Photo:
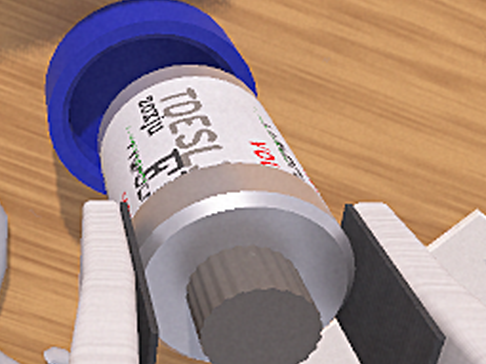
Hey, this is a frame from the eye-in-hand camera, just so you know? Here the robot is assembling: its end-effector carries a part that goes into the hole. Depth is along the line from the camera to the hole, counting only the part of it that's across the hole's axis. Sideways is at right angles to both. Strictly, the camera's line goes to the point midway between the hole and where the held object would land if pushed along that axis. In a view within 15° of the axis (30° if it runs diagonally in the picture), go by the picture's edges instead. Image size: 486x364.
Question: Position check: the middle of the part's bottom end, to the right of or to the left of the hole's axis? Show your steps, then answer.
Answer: Leading end at [179, 135], hole at [151, 116]
Gap along the axis ≈ 11.2 mm
Pushed straight in, it lands at [171, 115]
Its miss has a component of 18.6 px to the right
Scale that way ≈ 3.73 px/mm
Offset = 18.6 / 3.73 = 5.0 mm
Answer: Right
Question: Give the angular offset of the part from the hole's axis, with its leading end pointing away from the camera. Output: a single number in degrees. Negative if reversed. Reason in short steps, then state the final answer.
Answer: Leading end at [179, 135]
50 mm back along its center line: [228, 256]
If it were straight, that would be at [228, 256]
The difference has a component of 0.0 px further from the camera
At about 3.87 px/mm, that's 0.0 / 3.87 = 0.0 mm
Its rear end leans asin(0.0 / 50) = 0° that way
Answer: 0
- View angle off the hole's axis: 30°
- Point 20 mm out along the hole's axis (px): [164, 153]
